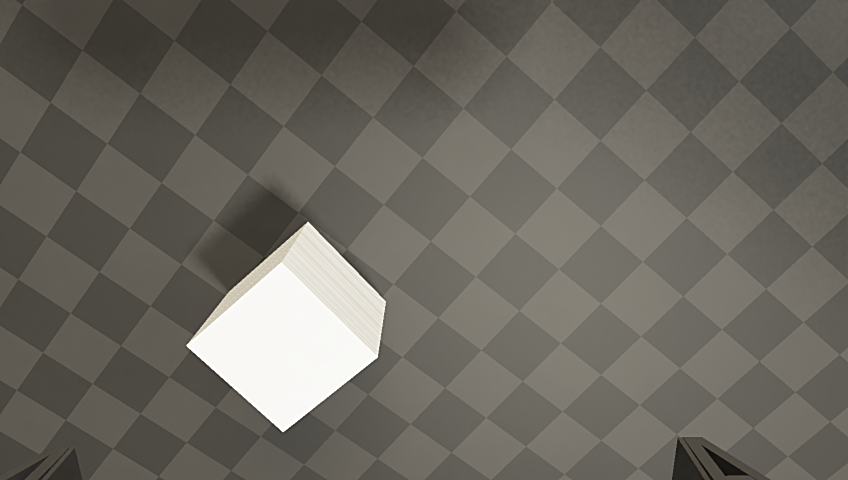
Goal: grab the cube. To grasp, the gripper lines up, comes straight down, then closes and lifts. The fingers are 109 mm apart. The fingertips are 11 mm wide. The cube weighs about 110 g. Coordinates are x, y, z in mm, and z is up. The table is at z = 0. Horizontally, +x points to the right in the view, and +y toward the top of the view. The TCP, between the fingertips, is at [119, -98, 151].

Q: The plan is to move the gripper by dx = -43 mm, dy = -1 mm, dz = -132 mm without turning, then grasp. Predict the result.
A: It slips out as the fingers close.
